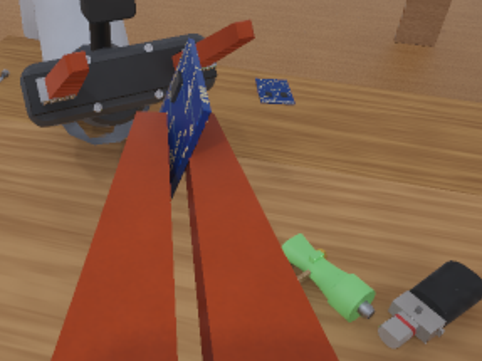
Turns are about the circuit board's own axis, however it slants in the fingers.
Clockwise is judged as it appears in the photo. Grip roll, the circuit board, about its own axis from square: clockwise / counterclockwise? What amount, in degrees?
Clockwise, 18.8°

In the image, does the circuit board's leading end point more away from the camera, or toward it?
Away

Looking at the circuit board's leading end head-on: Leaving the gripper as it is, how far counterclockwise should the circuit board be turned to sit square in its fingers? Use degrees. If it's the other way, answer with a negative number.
-18.8

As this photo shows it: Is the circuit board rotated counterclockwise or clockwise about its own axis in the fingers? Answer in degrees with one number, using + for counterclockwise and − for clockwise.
-18.8

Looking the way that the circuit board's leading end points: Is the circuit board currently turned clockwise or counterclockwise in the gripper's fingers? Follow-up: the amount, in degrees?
Clockwise, 18.8°
